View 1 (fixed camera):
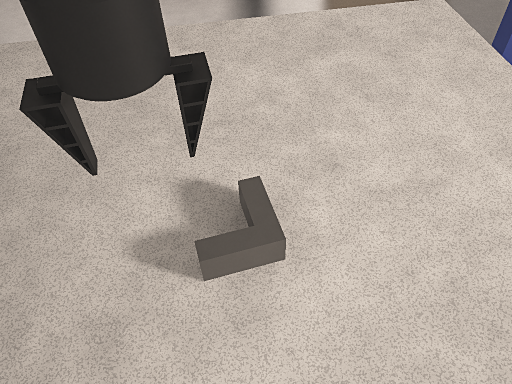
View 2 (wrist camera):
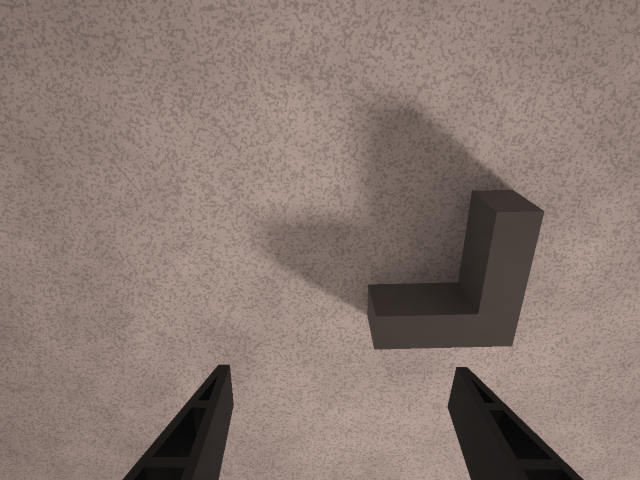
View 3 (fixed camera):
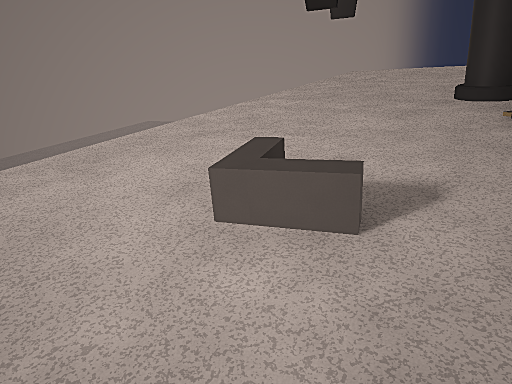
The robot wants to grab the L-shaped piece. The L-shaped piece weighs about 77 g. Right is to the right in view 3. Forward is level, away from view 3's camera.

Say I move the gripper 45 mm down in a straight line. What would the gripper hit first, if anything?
Nothing
